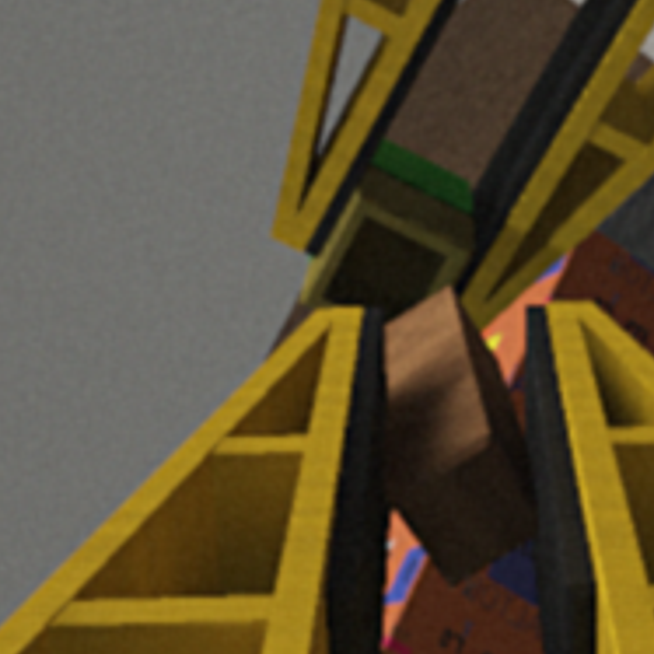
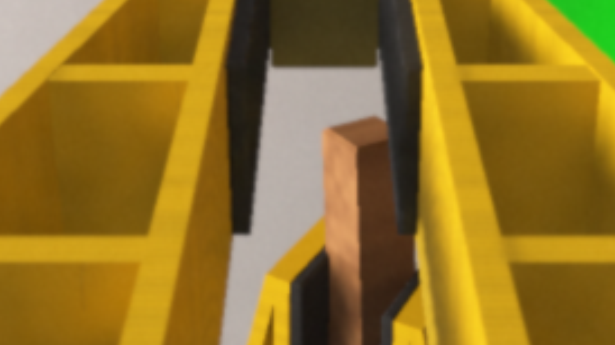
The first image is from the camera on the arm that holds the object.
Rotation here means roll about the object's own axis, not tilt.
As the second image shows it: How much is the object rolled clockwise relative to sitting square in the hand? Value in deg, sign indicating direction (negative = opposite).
+31
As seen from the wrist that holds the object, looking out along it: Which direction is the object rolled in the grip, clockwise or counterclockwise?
Counterclockwise
